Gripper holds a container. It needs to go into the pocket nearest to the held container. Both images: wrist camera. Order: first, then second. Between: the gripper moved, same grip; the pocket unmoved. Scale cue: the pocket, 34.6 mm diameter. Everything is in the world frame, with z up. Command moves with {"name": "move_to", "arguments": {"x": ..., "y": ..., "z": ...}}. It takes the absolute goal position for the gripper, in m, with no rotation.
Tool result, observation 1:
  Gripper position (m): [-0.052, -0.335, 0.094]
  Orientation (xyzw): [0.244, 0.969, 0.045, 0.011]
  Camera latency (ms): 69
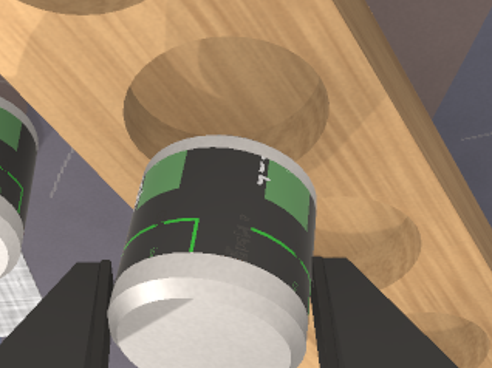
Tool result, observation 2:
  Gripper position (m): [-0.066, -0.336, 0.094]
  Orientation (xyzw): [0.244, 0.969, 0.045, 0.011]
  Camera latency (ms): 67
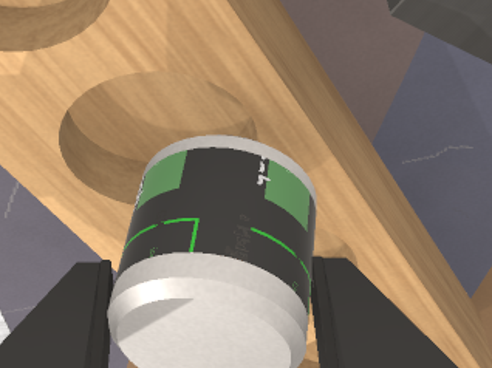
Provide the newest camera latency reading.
67 ms
